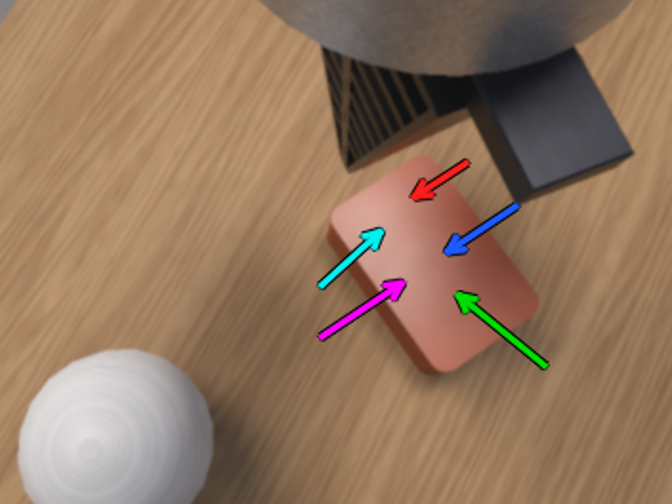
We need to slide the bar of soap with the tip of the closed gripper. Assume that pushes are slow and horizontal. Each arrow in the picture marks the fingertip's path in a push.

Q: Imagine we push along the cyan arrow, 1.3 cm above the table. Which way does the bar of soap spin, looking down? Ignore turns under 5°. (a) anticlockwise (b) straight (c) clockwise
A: c
